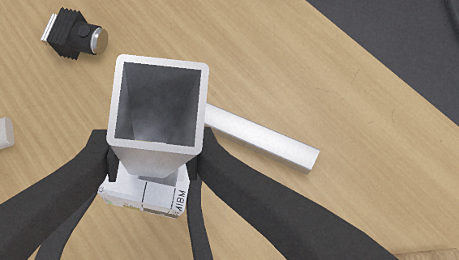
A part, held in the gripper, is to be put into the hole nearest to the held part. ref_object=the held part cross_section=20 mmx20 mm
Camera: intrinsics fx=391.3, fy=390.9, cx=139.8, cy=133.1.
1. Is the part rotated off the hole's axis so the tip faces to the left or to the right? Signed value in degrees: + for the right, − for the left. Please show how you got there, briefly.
Tip at (148, 157)
50 mm back along its center line: (150, 145)
If it were straight, that would be at (150, 129)
The difference has a component of 0.1 px to the left
At about 2.51 px/mm, that's 0.1 / 2.51 = 0.0 mm
Its back end leans asin(0.0 / 50) = 0° that way
Answer: 0
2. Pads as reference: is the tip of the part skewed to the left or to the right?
left
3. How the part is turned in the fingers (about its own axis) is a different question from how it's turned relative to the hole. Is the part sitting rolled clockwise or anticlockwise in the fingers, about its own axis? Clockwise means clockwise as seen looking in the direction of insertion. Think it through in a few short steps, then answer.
Across its tip, its midline runs from (129, 155) to (167, 159)
Square in the fingers, that would run from (129, 157) to (167, 157)
So it's rolled about 8° clockwise
Answer: clockwise
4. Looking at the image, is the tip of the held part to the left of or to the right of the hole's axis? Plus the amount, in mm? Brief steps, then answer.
Tip at (148, 157), hole at (160, 164)
Gap along the axis ≈ 10.3 mm
Pushed straight in, it lands at (148, 161)
Its miss has a component of 11.9 px to the left
Scale that way ≈ 1.83 px/mm
Offset = 11.9 / 1.83 = 6.5 mm
Answer: 6.5 mm left
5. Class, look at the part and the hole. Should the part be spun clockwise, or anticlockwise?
clockwise
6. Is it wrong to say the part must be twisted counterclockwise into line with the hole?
Yes
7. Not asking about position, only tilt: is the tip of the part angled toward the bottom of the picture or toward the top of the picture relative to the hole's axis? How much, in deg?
8° up
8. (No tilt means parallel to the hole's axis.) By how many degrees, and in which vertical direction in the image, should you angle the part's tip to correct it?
8° down
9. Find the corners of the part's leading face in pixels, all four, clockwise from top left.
(131, 136), (169, 140), (165, 178), (127, 174)
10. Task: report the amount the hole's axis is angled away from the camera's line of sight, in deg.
12
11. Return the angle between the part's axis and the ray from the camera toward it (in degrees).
5
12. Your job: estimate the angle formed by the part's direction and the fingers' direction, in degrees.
27
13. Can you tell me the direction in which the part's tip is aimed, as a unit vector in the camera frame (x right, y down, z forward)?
[0.00, 0.15, 0.99]
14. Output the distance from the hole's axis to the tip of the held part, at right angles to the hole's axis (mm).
6.7
